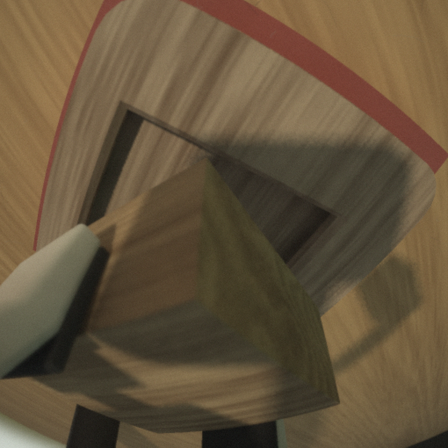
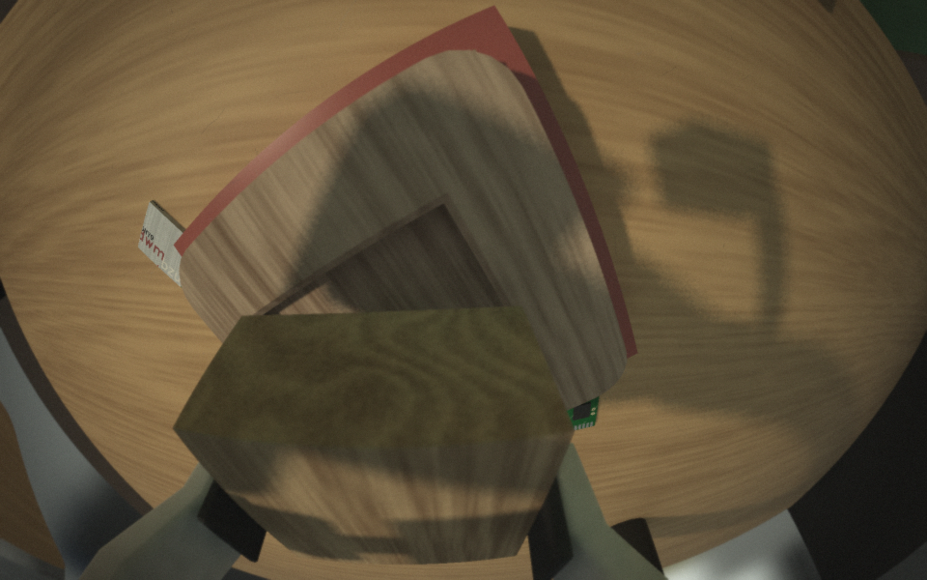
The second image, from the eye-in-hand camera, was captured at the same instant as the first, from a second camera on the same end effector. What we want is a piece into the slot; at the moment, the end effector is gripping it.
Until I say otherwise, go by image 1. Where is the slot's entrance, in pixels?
(187, 254)
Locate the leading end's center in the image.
(177, 291)
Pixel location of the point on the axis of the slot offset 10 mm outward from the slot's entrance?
(184, 280)
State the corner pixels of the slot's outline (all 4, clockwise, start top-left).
(124, 111), (339, 220), (229, 334), (70, 273)
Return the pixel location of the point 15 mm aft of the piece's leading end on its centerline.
(171, 344)
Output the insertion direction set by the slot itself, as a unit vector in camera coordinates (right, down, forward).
[-0.02, -0.50, 0.87]
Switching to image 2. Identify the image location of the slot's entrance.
(401, 366)
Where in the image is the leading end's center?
(390, 410)
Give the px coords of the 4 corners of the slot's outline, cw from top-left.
(247, 327), (443, 205), (551, 393), (380, 454)
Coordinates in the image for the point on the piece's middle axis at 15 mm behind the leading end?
(386, 465)
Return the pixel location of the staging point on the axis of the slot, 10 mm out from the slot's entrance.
(396, 394)
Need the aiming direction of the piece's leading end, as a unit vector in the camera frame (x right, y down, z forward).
[-0.10, -0.50, 0.86]
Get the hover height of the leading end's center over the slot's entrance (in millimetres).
14.3
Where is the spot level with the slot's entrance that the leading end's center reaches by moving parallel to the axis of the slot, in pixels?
(397, 369)
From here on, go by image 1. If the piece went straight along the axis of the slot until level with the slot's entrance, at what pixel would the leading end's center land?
(183, 253)
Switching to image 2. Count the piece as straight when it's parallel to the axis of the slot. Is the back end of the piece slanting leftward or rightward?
It slants rightward.
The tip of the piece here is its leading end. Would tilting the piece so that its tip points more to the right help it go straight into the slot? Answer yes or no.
yes
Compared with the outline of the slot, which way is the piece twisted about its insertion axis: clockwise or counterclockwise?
It's twisted clockwise.
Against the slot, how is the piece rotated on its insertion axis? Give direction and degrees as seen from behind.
Clockwise 29°
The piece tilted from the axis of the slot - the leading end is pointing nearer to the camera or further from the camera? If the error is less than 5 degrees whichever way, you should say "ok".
ok
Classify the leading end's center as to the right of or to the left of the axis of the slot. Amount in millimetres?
0.9 mm left
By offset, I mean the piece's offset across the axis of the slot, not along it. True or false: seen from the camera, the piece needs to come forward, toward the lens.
True
